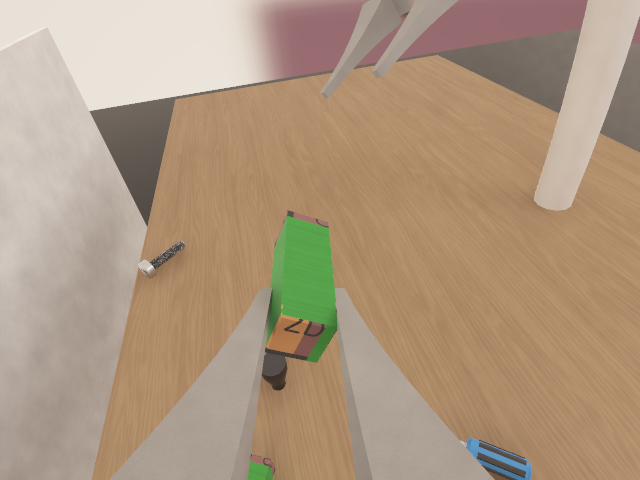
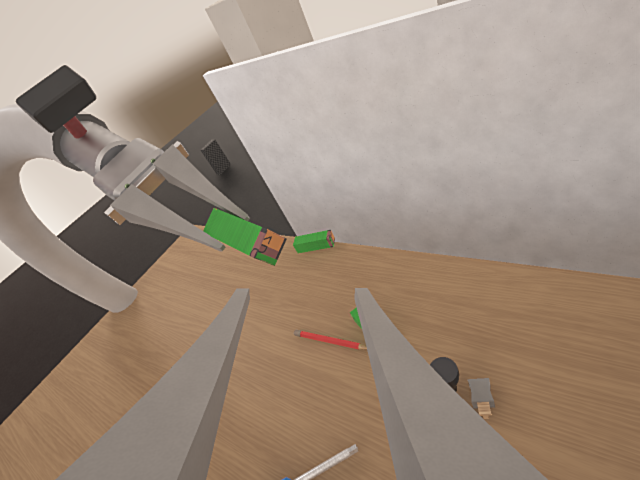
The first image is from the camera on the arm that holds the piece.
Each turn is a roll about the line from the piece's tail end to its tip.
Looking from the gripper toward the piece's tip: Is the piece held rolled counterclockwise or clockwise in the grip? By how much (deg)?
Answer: 19° clockwise
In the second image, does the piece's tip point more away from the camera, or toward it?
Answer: toward
